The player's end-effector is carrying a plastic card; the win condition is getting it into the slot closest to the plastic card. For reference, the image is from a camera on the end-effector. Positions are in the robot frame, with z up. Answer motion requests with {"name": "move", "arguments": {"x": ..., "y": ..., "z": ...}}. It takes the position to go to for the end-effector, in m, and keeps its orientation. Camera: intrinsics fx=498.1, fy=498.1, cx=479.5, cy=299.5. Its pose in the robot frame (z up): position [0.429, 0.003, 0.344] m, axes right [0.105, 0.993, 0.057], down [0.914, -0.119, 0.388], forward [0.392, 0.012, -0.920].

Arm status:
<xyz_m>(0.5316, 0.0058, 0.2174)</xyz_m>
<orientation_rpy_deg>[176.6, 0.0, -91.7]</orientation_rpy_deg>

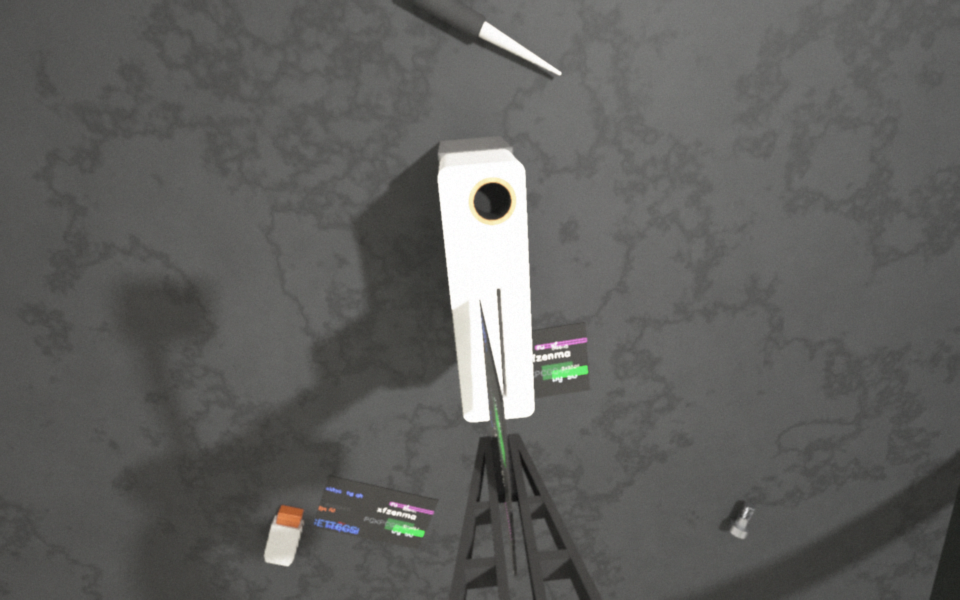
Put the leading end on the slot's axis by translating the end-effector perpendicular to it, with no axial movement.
{"name": "move", "arguments": {"x": 0.5319, "y": 0.0141, "z": 0.2174}}
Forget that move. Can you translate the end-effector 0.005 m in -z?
{"name": "move", "arguments": {"x": 0.5316, "y": 0.0058, "z": 0.2124}}
